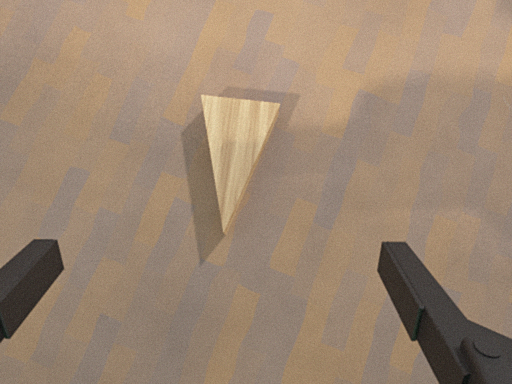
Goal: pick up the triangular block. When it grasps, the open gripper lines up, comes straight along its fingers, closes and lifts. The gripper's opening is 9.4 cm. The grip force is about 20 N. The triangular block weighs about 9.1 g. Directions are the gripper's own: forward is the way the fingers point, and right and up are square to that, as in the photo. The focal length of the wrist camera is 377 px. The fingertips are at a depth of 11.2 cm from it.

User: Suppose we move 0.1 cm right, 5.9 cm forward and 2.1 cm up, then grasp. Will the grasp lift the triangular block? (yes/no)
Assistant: no

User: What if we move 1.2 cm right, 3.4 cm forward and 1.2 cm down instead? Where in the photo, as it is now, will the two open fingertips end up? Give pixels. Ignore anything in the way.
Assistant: (139, 231) and (379, 233)

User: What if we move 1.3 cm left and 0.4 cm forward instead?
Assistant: (24, 246) and (332, 248)

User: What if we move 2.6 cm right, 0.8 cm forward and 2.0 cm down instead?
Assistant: (160, 291) and (440, 293)
